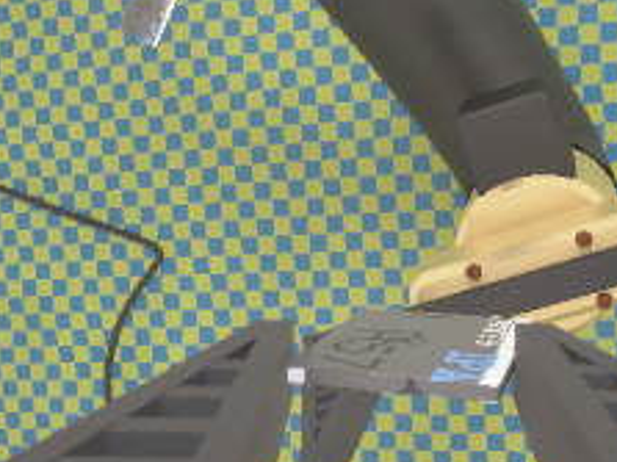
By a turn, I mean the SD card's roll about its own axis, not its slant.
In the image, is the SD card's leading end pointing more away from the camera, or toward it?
Away
